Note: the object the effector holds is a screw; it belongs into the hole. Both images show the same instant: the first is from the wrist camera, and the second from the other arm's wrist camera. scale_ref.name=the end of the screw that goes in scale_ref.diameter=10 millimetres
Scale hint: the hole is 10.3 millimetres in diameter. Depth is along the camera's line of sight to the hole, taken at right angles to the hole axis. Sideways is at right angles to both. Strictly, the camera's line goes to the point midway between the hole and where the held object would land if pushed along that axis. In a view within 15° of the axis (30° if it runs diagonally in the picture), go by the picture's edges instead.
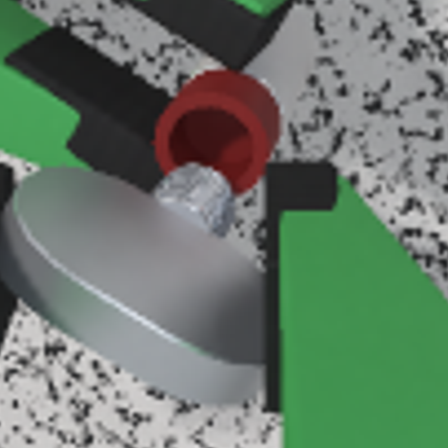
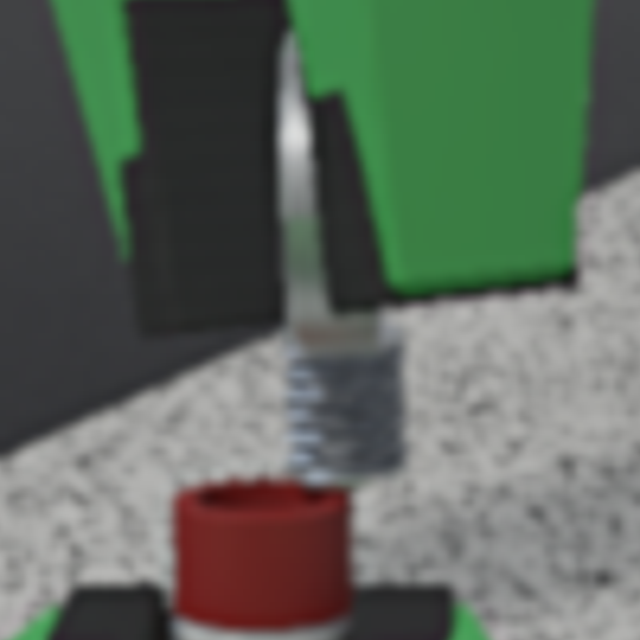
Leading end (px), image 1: [197, 201]
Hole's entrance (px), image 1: [211, 147]
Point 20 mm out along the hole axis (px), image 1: [169, 217]
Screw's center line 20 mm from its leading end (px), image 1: [149, 272]
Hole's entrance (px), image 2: [262, 496]
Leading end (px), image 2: [347, 471]
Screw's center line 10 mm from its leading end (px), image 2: [343, 343]
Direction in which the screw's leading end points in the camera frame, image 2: [0.01, 0.97, 0.25]
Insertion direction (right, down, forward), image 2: [0.00, 0.98, 0.21]
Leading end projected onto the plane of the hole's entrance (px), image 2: [347, 490]
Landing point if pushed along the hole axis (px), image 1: [200, 196]
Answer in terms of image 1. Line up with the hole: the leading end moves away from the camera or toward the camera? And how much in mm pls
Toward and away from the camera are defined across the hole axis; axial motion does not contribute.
Toward, 6 mm
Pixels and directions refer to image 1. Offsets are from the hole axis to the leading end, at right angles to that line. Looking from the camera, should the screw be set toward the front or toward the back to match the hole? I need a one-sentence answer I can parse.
It should be set toward the front.
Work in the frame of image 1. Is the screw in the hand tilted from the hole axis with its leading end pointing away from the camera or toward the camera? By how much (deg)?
Away, 1°
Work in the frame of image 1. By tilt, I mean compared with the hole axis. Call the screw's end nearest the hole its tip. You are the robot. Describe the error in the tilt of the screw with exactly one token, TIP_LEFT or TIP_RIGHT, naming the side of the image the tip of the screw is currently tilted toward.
TIP_RIGHT
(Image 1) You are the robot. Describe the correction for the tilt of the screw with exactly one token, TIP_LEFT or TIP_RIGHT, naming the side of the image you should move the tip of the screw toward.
TIP_LEFT
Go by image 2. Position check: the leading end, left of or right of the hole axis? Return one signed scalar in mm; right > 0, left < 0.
6
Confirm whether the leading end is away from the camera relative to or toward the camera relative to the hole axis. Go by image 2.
Away
